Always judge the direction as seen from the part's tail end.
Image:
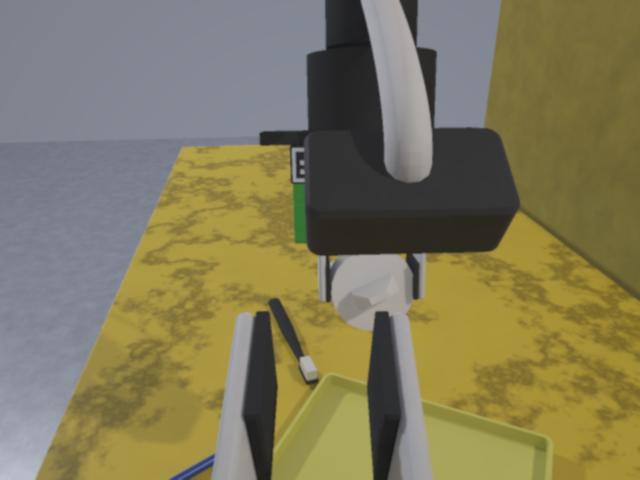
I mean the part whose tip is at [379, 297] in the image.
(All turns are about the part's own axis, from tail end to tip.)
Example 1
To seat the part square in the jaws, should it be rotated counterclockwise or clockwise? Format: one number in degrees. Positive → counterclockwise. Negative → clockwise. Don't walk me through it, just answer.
22
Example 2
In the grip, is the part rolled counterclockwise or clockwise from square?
Clockwise
